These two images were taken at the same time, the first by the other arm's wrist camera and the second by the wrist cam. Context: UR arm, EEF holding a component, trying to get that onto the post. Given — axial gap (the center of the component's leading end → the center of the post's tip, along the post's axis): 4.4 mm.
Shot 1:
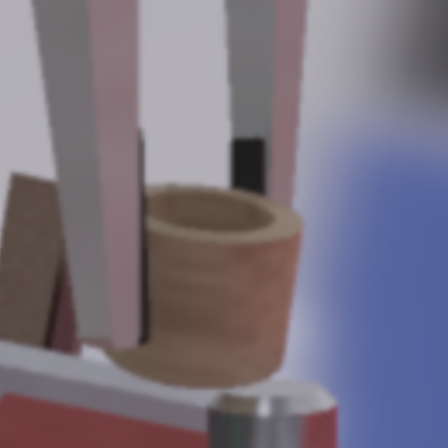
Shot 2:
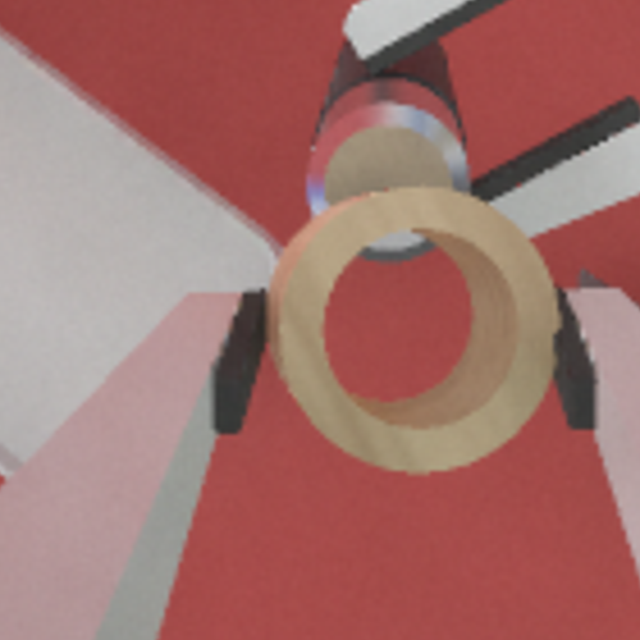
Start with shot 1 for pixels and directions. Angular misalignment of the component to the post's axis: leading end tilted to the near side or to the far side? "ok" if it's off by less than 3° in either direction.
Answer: far side
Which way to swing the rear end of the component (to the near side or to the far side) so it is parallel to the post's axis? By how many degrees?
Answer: far side, 16°
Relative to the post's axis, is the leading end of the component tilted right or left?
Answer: left
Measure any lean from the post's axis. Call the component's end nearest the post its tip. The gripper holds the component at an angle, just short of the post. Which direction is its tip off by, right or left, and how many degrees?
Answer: Left, 7 degrees
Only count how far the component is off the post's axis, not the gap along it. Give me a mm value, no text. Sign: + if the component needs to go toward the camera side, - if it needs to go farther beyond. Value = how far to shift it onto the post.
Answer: 7
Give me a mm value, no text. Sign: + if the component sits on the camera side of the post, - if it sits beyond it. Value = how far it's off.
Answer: -7
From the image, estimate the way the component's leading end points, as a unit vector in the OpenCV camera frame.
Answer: [-0.12, 0.89, 0.45]
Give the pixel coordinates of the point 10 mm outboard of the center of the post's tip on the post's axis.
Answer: [271, 314]
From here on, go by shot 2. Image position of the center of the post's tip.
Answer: [388, 188]
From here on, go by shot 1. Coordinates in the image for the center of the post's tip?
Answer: [271, 387]
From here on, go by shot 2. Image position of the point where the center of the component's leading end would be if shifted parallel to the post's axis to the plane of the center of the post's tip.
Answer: [388, 302]
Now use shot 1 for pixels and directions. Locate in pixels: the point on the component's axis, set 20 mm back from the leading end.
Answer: [206, 213]
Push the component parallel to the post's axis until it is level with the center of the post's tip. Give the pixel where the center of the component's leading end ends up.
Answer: [193, 380]
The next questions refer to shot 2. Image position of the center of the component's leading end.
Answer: [388, 314]
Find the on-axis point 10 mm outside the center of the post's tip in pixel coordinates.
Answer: [387, 210]
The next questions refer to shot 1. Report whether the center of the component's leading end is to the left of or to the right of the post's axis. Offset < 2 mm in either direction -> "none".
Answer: left
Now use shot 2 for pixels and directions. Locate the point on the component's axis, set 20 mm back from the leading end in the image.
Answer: [421, 328]
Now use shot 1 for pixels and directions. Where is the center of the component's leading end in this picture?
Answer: [192, 349]
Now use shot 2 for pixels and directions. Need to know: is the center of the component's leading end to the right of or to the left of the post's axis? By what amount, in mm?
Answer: 0 mm
